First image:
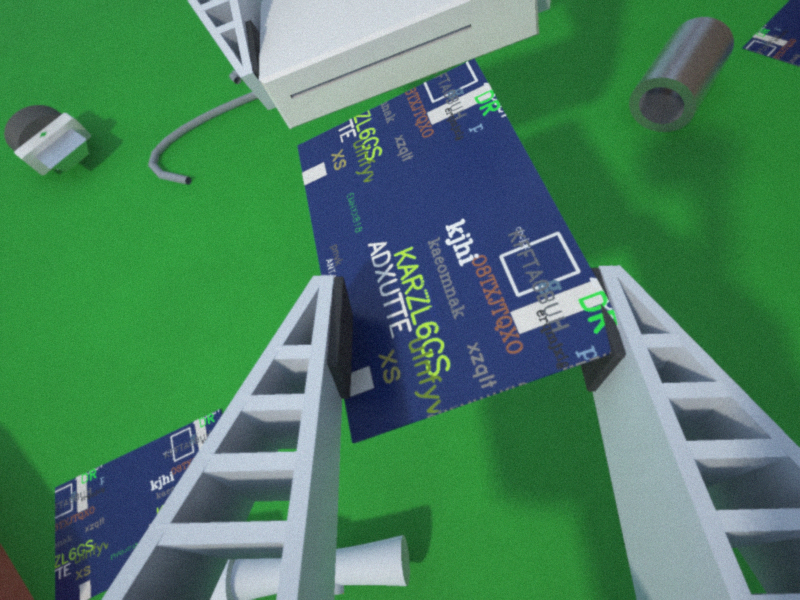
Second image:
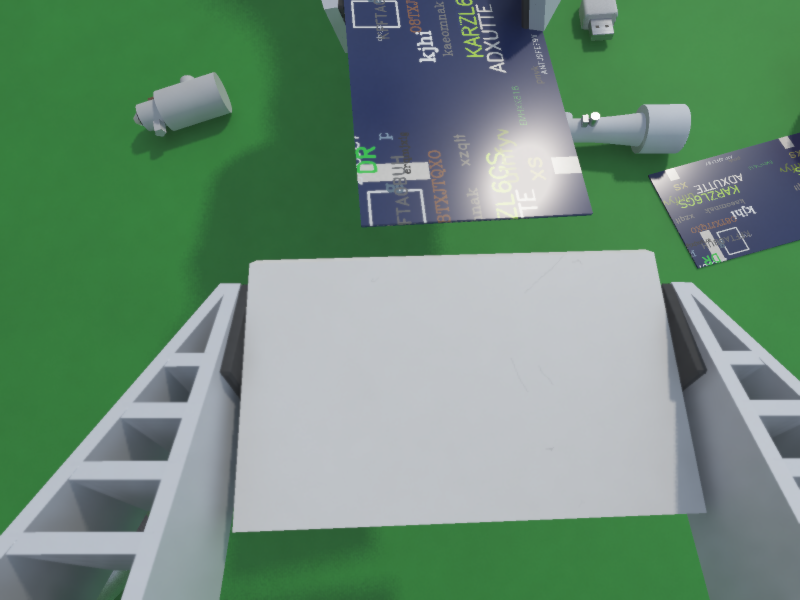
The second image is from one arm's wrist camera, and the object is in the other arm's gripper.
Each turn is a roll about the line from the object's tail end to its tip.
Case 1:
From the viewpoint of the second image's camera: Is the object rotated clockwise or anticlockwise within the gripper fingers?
Clockwise
